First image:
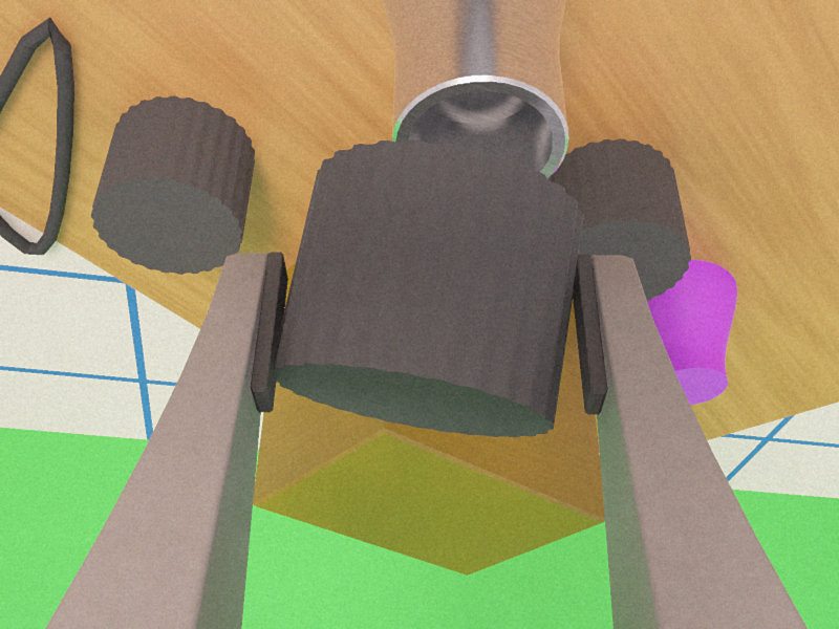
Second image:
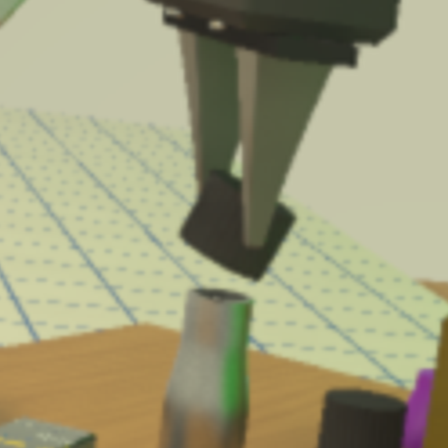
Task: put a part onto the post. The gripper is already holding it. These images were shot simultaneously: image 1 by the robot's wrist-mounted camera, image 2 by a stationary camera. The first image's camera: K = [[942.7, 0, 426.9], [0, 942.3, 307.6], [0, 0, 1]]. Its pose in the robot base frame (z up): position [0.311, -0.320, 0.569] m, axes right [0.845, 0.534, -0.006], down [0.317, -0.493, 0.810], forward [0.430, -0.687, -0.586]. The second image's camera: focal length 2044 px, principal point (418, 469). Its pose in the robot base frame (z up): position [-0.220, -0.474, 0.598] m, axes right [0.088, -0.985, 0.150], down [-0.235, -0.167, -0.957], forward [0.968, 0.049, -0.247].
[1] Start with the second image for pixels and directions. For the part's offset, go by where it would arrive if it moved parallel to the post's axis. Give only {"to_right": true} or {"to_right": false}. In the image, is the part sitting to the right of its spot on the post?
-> {"to_right": false}
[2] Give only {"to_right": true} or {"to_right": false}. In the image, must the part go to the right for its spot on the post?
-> {"to_right": true}
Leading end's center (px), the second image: (219, 256)
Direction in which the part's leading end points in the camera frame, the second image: [-0.51, 0.83, 0.22]
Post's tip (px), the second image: (220, 294)
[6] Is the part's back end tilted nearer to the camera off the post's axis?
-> Yes
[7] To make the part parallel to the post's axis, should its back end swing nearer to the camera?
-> No
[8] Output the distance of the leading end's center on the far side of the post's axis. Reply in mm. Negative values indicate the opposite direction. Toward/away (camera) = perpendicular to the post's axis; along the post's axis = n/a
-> -4.6
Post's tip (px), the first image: (480, 147)
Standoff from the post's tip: 11.5 mm
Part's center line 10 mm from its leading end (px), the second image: (237, 226)
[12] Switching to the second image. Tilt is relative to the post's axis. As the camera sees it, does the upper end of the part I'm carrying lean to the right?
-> Yes
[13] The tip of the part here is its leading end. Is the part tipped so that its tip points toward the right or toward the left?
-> Its tip points toward the left.
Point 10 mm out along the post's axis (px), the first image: (482, 215)
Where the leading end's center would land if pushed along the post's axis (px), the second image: (214, 296)
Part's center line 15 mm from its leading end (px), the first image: (422, 346)
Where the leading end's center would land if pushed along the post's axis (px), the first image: (448, 125)
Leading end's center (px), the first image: (449, 204)
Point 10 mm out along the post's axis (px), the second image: (225, 260)
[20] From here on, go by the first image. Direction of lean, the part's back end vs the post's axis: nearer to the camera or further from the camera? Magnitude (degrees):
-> Further, 19°
